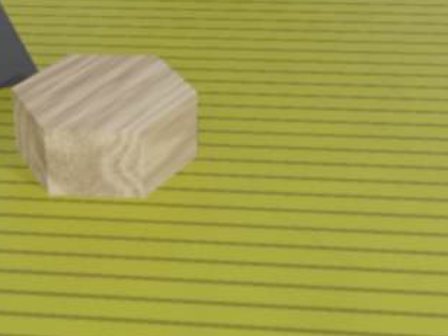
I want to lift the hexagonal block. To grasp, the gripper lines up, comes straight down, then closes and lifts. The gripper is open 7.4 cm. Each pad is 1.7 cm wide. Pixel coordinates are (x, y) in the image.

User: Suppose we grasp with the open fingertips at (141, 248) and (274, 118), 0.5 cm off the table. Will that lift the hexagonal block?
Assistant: No
